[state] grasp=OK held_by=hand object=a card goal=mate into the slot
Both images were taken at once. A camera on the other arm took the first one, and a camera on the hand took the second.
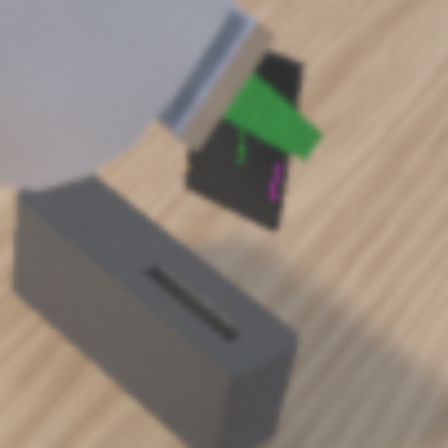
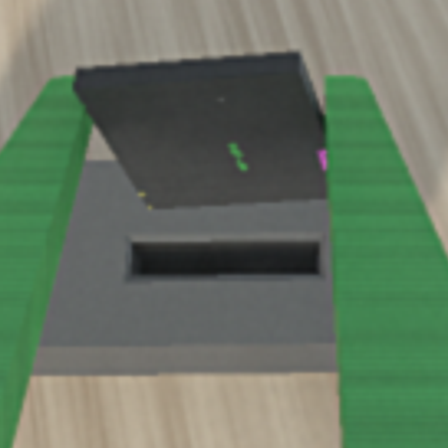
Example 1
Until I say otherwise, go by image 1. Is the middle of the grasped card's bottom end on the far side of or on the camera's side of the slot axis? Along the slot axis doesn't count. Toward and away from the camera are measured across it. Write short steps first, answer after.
Leading end at [230, 208], slot at [193, 301]
Gap along the axis ≈ 25.5 mm
Pushed straight in, it lands at [211, 308]
Its miss has a component of 3.2 px towards the camera
Scale that way ≈ 3.21 px/mm
Offset = 3.2 / 3.21 = 1.0 mm
Answer: Camera's side

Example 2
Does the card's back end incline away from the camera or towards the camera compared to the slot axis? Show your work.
If it were straight, the card would be seen about 53° from end-on
It's seen about 65° from end-on
Its back end leans 65 - 53 = 12° away from the camera, so its leading end points towards the camera
Answer: Away

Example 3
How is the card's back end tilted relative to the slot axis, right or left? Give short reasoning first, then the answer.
Leading end at [230, 208]
10 mm back along its center line: [236, 159]
If it were straight, that would be at [238, 166]
The difference has a component of 2.9 px left
At about 5.36 px/mm, that's 2.9 / 5.36 = 0.5 mm
Its back end leans asin(0.5 / 10) = 3° that way, so its leading end points right
Answer: Left

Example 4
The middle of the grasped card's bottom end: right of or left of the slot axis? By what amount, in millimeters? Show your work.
Leading end at [230, 208], slot at [193, 301]
Gap along the axis ≈ 25.5 mm
Pushed straight in, it lands at [211, 308]
Its miss has a component of 18.1 px right
Scale that way ≈ 4.88 px/mm
Offset = 18.1 / 4.88 = 3.7 mm
Answer: 3.7 mm right
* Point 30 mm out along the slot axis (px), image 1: [215, 183]
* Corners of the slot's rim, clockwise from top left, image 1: [146, 272], [159, 265], [243, 332], [230, 339]
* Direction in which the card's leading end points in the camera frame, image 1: [-0.02, 0.80, 0.59]
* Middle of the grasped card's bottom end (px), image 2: [247, 194]
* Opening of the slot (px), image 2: [225, 256]
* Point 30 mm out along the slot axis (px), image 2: [216, 202]
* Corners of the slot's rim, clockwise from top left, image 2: [132, 240], [320, 238], [321, 273], [129, 275]
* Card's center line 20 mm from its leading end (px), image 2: [210, 120]
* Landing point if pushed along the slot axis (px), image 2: [251, 241]

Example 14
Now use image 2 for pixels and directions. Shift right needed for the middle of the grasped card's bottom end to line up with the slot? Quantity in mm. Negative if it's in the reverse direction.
-3.4

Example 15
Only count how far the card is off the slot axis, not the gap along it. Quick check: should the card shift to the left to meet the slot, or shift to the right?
It should shift to the left.

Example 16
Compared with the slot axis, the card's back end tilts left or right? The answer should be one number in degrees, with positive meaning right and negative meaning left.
-10

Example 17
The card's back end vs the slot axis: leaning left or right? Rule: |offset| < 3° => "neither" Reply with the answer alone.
Left
